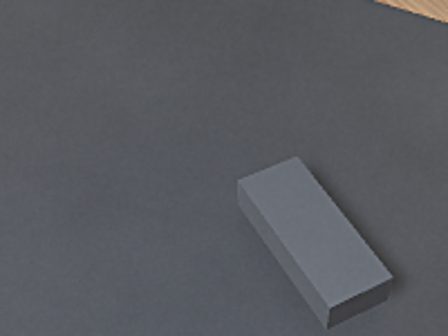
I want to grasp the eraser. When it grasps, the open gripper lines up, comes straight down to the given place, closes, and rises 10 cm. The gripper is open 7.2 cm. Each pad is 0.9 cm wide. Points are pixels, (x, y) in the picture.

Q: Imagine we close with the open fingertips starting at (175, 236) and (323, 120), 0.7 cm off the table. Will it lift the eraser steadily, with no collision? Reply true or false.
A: false
